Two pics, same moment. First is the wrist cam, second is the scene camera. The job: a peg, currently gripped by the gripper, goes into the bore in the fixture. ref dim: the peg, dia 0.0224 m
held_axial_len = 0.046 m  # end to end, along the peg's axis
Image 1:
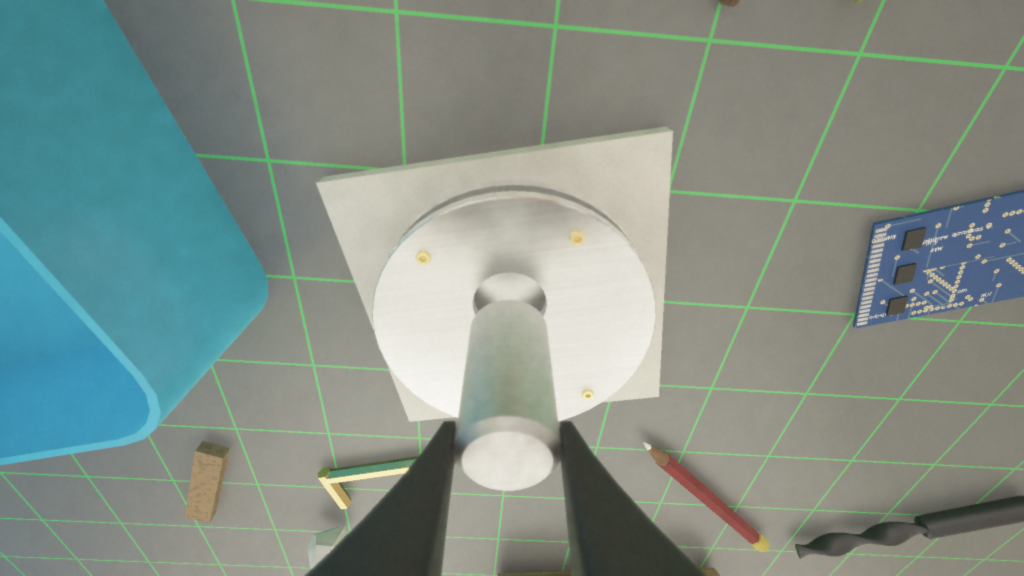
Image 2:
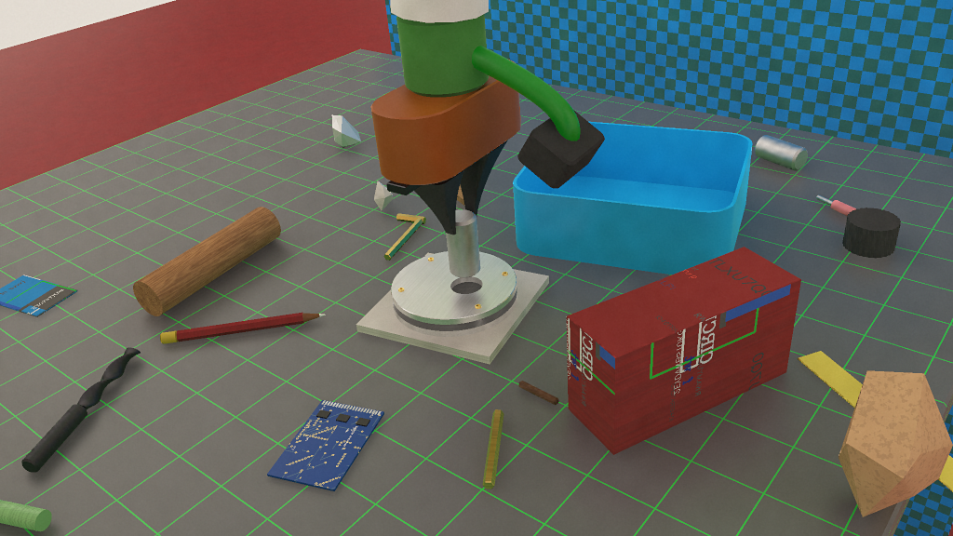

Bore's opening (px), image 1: x=509, y=305
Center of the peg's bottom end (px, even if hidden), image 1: x=508, y=328
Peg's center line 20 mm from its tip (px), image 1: x=508, y=375
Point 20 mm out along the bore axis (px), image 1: x=509, y=345
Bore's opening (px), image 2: x=466, y=285
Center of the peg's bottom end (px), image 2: x=465, y=271
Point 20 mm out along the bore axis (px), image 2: x=464, y=261
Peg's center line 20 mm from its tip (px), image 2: x=463, y=247
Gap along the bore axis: 12.1 mm
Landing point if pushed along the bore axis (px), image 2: x=466, y=285
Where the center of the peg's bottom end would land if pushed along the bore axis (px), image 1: x=509, y=305
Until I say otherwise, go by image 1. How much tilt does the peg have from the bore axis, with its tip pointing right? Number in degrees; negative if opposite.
0
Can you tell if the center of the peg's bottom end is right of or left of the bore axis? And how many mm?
0.2 mm left
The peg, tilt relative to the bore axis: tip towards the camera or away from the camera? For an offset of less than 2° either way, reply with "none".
none
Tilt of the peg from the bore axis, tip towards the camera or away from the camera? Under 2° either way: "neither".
neither
